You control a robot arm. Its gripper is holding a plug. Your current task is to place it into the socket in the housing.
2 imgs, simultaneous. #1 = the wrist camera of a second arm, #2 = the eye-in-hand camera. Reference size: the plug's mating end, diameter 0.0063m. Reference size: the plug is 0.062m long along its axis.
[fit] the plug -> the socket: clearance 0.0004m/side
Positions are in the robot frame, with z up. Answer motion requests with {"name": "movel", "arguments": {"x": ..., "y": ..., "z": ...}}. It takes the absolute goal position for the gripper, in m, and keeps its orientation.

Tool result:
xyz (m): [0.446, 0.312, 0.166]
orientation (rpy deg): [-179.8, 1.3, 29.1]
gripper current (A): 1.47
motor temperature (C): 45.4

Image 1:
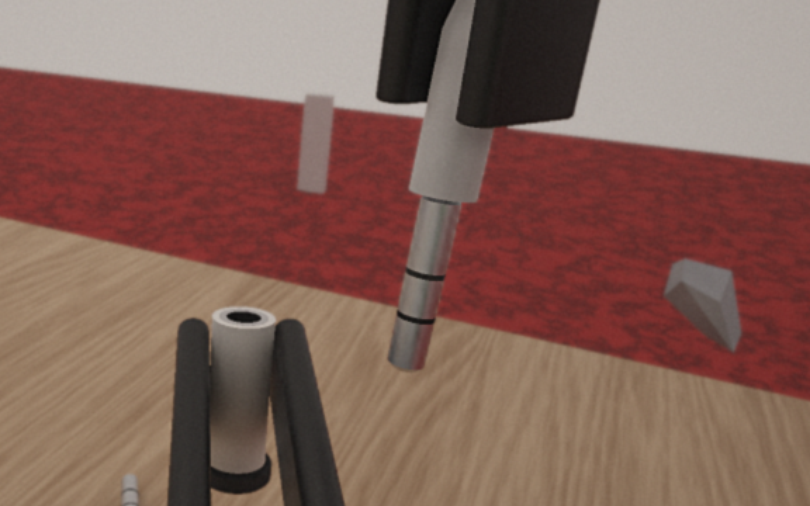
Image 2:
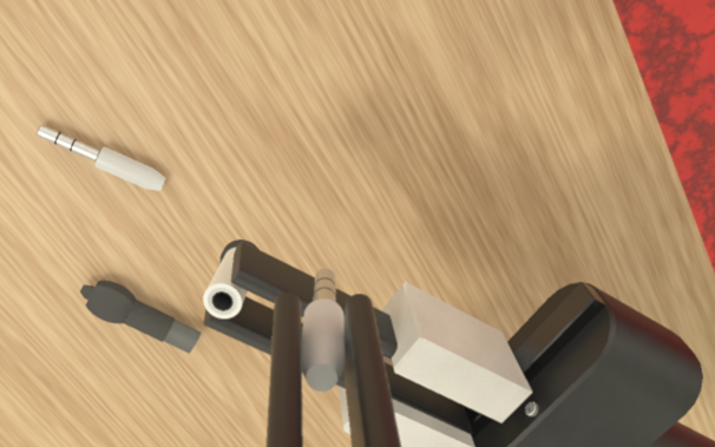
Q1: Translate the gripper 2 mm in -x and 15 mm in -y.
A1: {"name": "movel", "arguments": {"x": 0.444, "y": 0.297, "z": 0.166}}
